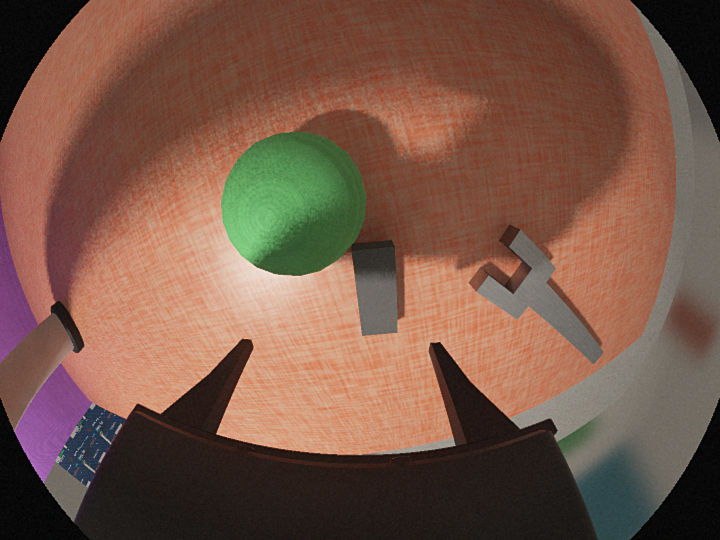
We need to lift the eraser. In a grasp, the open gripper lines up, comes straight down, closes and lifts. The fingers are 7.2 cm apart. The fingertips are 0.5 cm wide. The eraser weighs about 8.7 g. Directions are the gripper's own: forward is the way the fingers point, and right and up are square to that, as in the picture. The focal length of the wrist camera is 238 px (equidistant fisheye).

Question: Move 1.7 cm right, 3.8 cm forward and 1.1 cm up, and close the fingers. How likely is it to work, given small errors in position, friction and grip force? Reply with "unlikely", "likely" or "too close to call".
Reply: likely

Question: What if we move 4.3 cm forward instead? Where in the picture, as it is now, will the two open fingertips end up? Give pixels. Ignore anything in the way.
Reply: [280, 293] and [410, 294]

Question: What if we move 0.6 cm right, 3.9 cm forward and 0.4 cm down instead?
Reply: [289, 303] and [420, 304]

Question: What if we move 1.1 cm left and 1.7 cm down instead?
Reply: [242, 368] and [398, 376]

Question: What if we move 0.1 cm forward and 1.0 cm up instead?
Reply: [248, 321] and [432, 324]

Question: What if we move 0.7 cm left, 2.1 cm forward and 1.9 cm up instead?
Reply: [247, 278] and [407, 279]

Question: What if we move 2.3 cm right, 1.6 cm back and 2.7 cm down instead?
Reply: [307, 418] and [473, 409]
